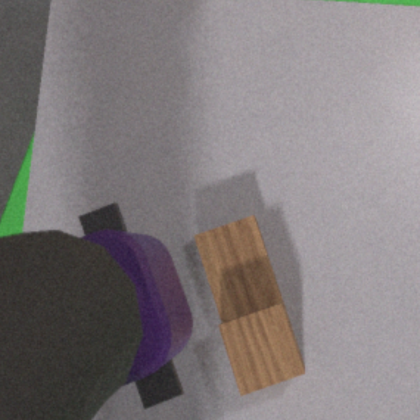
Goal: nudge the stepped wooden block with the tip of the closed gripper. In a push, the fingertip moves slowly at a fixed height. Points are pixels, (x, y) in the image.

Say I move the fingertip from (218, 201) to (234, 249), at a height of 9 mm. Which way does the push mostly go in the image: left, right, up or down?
down

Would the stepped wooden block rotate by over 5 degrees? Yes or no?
No
